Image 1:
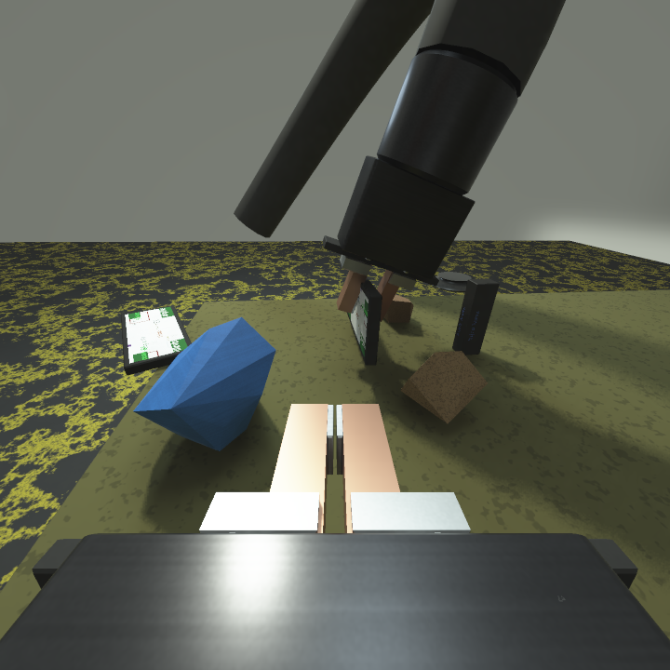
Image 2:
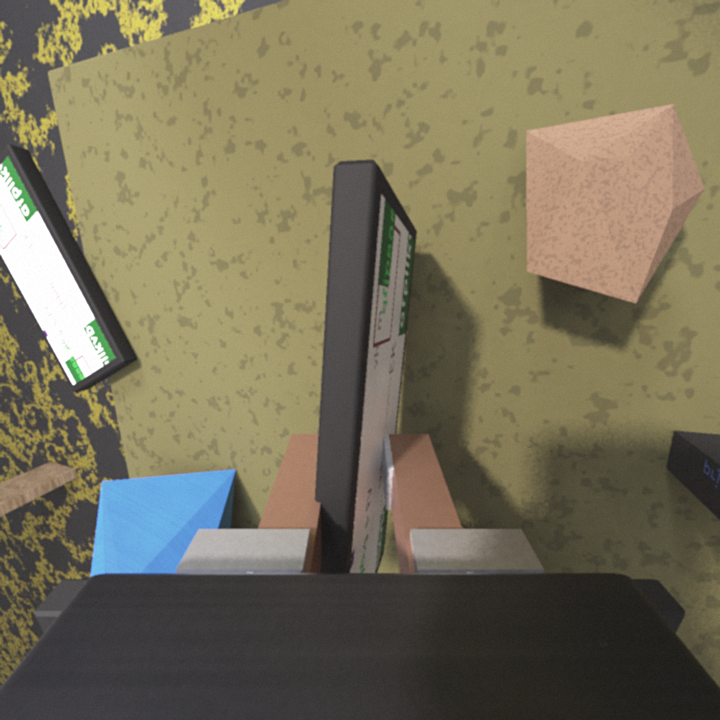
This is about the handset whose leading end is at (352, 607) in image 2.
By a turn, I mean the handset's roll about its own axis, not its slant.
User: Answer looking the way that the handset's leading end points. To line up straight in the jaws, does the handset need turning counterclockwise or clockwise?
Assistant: Counterclockwise

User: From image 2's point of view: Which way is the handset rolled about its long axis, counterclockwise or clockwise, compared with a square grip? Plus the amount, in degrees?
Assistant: Clockwise, 18°

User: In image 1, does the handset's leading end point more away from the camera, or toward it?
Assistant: Toward

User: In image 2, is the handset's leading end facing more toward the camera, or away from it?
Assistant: Away
